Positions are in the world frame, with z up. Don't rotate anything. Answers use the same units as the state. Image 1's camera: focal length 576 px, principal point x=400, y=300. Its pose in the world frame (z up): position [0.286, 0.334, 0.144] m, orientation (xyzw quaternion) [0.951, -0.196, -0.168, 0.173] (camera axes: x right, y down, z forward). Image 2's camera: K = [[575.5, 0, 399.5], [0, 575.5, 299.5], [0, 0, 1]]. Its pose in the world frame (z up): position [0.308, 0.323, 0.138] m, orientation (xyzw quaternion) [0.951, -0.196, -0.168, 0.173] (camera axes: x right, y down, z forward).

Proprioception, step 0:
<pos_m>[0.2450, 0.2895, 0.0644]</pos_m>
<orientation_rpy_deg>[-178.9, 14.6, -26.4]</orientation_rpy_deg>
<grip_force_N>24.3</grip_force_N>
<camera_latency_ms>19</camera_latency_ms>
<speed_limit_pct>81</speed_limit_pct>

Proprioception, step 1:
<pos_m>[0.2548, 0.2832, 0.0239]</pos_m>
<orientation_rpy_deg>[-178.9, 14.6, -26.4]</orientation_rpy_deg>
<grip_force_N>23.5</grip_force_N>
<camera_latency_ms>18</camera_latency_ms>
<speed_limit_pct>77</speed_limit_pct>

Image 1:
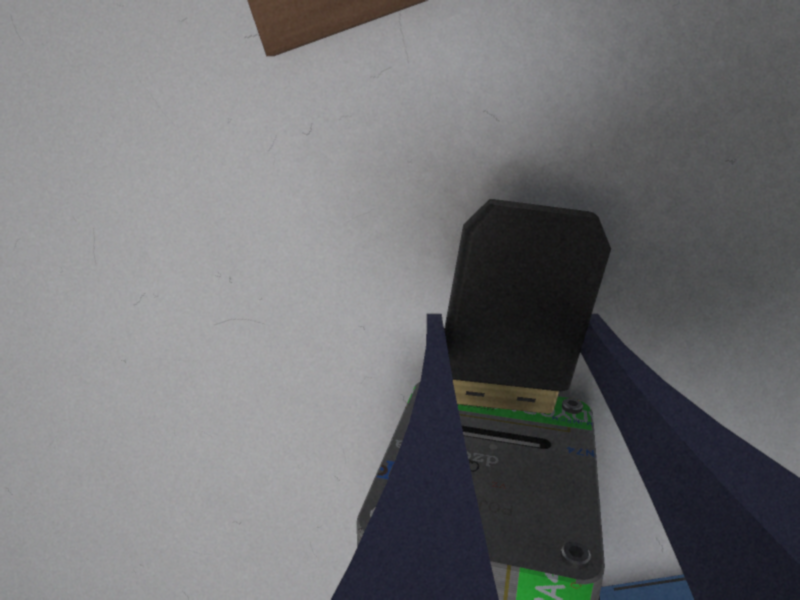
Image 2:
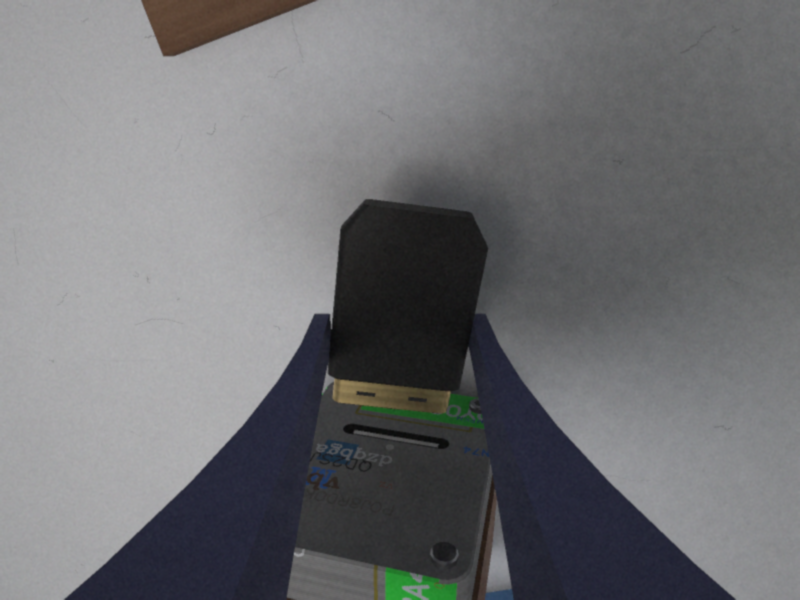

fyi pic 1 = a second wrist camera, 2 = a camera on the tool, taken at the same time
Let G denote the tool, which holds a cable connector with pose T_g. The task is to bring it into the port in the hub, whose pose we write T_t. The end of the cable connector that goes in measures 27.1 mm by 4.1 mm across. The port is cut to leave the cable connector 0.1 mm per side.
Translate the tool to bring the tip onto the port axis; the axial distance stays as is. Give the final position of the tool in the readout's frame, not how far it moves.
[0.2550, 0.2831, 0.0199]
